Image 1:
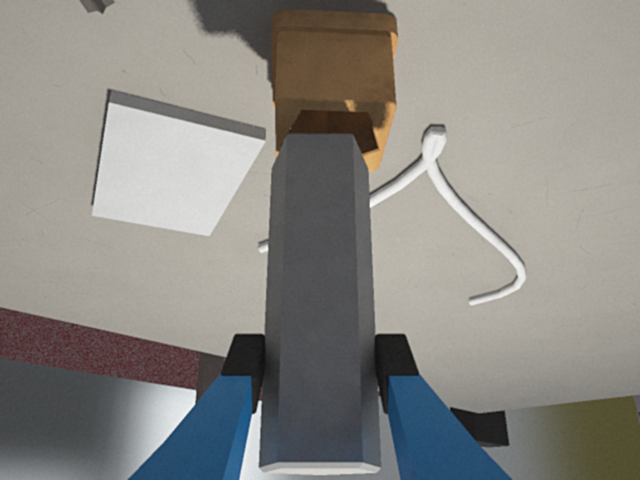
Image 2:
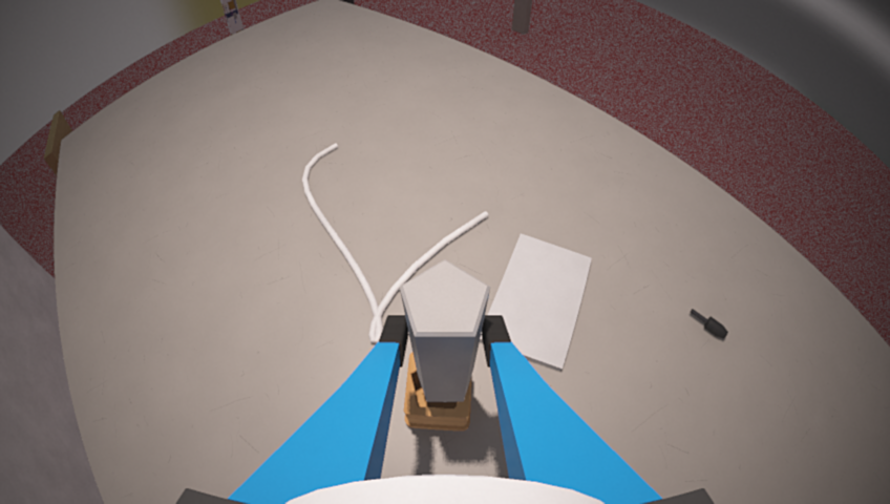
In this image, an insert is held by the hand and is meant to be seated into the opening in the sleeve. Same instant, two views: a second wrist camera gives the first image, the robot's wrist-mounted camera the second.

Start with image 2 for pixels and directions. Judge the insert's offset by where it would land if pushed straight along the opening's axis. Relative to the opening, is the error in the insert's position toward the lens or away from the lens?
Away from the lens

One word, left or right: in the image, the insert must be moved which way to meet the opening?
left

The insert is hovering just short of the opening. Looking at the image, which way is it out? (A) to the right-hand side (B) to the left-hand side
A

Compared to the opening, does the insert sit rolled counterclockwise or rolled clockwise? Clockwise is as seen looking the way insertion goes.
counterclockwise

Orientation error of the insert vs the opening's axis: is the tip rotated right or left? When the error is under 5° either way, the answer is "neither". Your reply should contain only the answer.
neither

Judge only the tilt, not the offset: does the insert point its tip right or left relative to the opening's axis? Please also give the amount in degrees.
0°
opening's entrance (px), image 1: (331, 138)
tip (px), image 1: (319, 156)
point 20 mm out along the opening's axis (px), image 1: (332, 192)
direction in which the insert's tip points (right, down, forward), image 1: [0.00, -0.90, 0.43]
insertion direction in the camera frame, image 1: [0.00, -0.90, 0.43]
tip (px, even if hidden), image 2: (445, 378)
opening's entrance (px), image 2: (438, 384)
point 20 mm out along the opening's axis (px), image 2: (437, 373)
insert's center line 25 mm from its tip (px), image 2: (445, 364)
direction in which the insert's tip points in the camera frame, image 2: [0.00, 0.58, 0.81]
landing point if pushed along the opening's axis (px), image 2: (445, 381)
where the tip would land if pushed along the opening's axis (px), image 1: (319, 141)
